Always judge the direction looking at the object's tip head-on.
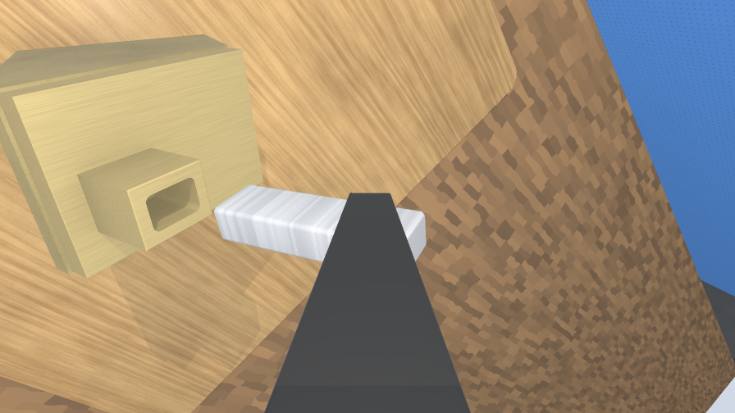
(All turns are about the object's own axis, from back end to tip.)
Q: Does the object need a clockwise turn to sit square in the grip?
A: no

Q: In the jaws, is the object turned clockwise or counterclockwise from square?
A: clockwise
